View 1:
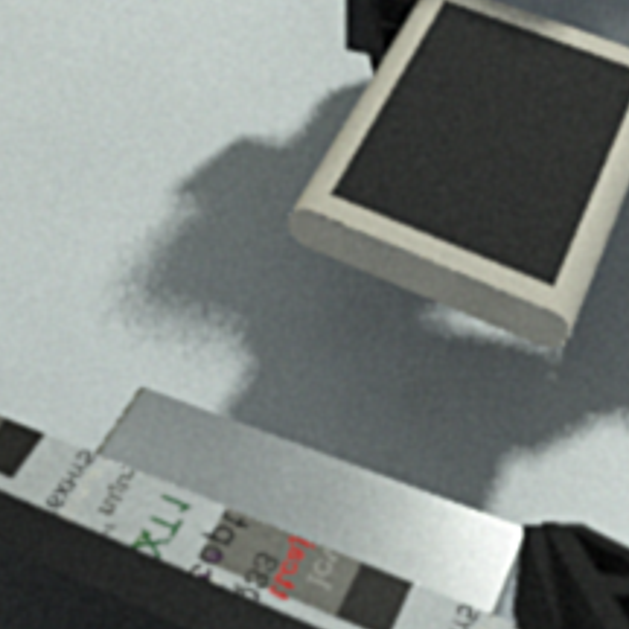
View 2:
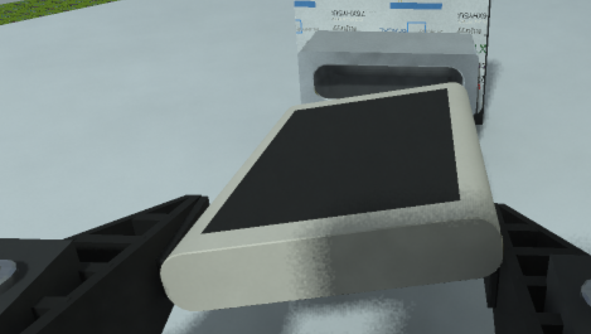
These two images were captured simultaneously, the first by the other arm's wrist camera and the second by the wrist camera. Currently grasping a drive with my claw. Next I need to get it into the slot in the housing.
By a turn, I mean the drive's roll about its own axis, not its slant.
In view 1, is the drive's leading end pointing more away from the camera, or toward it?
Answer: Toward
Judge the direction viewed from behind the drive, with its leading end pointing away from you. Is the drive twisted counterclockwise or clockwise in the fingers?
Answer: Counterclockwise
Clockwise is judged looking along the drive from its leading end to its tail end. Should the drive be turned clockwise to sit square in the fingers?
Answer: No
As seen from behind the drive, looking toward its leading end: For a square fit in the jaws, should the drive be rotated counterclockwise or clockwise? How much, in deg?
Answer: 10.0° clockwise
